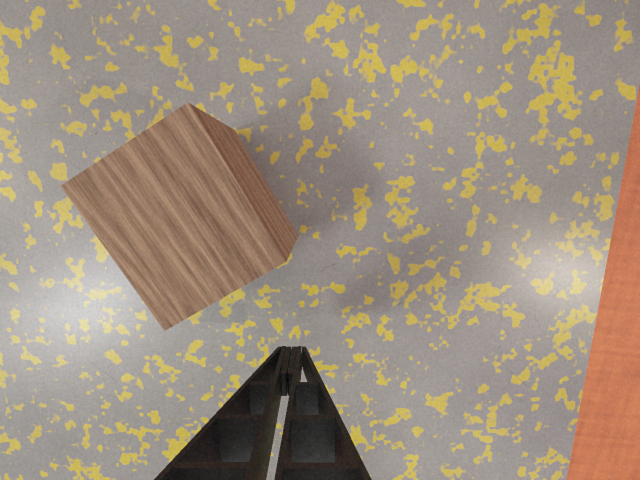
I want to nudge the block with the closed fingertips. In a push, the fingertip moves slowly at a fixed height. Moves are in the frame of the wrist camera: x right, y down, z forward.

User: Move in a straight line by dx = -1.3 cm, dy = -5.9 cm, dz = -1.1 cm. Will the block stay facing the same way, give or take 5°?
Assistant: No

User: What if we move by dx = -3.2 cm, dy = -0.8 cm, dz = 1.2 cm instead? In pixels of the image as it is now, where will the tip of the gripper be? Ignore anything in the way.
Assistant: (225, 330)

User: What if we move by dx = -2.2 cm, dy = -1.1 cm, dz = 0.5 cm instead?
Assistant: (241, 327)
